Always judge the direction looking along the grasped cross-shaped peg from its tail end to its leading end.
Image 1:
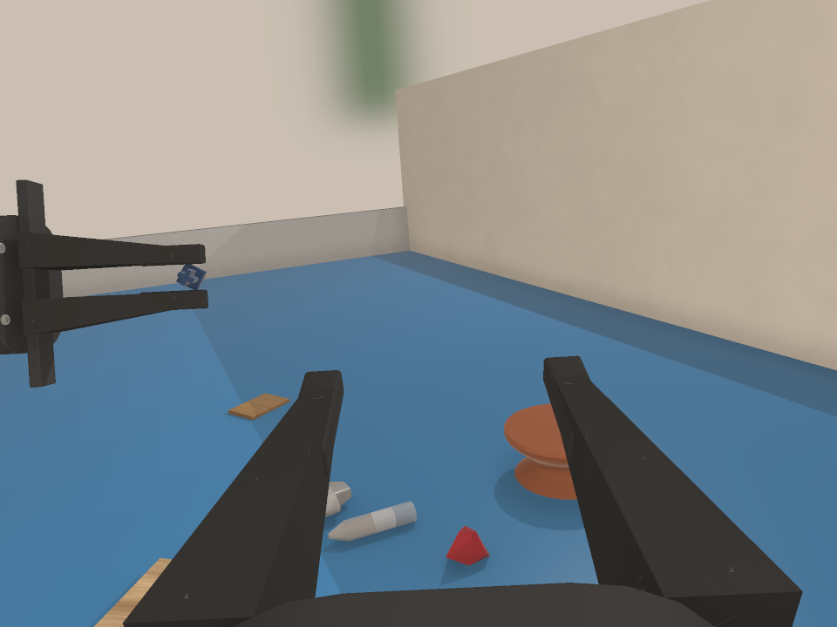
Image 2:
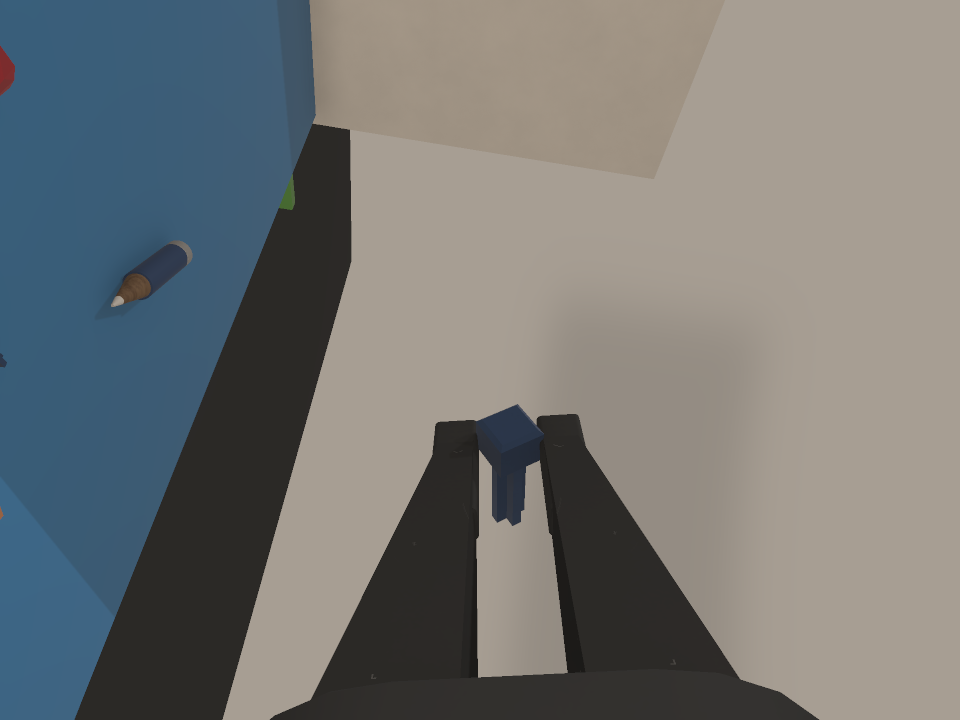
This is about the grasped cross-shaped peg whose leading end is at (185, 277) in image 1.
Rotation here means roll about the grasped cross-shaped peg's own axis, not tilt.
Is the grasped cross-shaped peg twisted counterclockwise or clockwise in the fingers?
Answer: Counterclockwise
